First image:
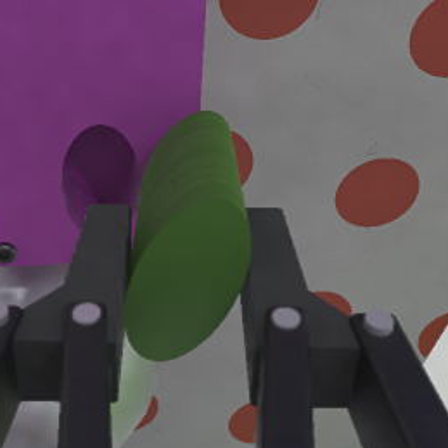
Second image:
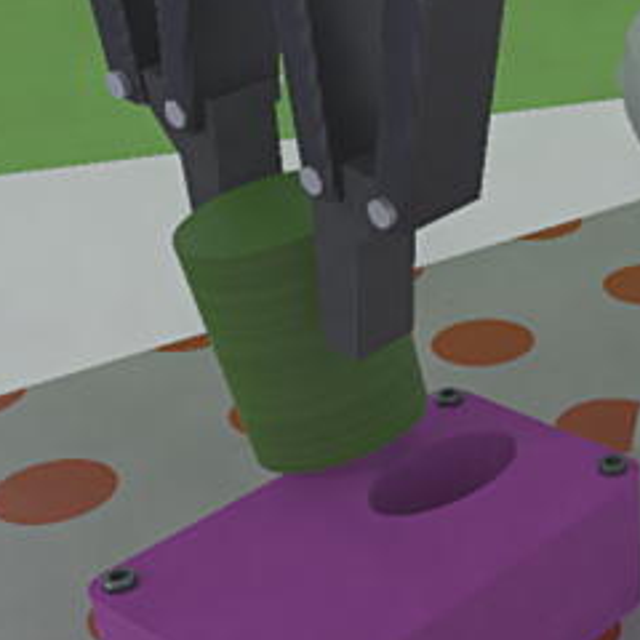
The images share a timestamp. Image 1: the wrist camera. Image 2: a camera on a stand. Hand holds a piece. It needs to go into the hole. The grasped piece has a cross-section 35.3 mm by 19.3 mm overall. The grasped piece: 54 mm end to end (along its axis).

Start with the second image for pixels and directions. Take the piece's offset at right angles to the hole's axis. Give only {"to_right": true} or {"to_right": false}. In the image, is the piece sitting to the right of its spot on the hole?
{"to_right": false}

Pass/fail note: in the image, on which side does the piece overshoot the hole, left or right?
Left

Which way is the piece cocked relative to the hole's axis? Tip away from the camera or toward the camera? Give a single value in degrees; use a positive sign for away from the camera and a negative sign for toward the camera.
15

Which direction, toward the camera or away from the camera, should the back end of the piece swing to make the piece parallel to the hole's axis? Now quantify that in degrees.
away, 15°

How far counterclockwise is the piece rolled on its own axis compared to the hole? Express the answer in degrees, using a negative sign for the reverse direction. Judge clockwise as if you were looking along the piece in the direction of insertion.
-24

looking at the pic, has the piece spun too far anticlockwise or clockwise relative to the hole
clockwise

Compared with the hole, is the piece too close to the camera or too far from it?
Too far

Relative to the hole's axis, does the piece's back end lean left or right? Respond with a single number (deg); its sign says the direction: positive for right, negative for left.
-6

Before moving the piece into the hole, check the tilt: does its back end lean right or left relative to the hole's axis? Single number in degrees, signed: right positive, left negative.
-6

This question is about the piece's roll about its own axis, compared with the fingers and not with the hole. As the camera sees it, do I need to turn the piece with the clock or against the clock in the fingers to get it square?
against

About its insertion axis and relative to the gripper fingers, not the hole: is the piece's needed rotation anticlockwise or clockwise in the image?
anticlockwise
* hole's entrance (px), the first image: [101, 184]
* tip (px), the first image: [185, 174]
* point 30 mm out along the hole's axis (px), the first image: [105, 264]
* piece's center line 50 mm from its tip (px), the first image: [186, 273]
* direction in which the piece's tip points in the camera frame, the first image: [0.01, -0.33, 0.94]
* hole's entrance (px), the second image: [444, 471]
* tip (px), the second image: [343, 426]
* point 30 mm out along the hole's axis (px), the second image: [429, 335]
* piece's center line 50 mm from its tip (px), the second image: [279, 227]
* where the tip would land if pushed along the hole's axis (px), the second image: [347, 452]
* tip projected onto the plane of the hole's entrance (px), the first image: [182, 161]

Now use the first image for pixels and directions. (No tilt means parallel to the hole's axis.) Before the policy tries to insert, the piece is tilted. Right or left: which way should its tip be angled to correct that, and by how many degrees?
Left, 6 degrees

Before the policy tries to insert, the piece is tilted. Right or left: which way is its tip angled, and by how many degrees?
Right, 6 degrees
